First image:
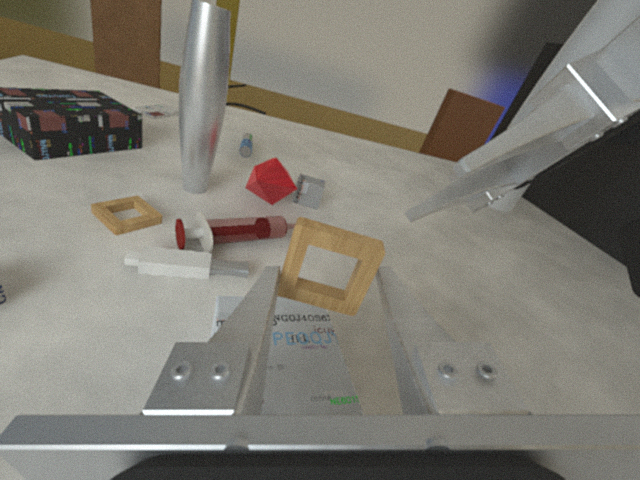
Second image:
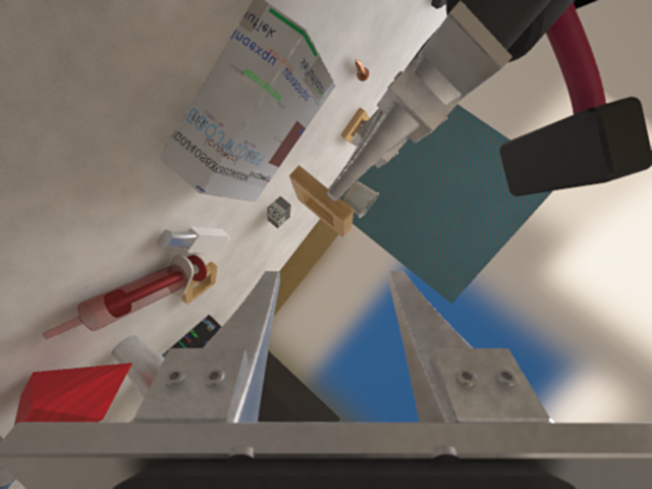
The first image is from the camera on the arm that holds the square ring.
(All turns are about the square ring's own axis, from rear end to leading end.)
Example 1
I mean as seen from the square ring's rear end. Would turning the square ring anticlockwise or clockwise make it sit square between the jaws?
anticlockwise
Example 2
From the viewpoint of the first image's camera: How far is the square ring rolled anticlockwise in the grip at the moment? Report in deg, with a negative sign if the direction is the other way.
-17
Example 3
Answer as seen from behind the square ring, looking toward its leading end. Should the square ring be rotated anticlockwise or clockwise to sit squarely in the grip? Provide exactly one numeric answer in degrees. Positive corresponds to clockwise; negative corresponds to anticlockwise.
-17
